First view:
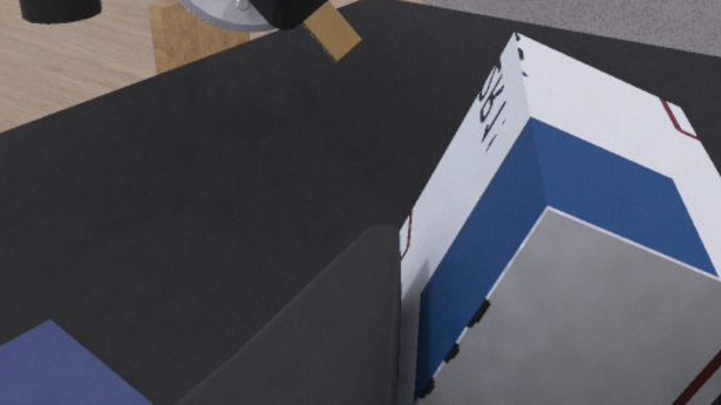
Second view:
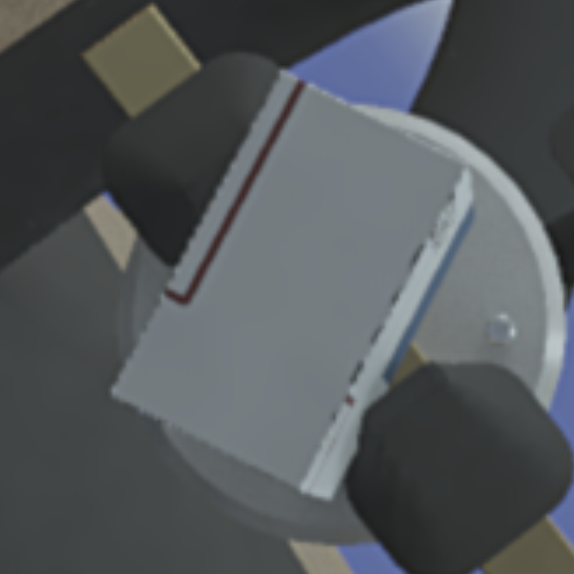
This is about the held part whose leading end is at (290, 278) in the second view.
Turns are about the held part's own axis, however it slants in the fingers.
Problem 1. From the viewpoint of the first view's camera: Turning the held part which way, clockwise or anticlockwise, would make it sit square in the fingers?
anticlockwise
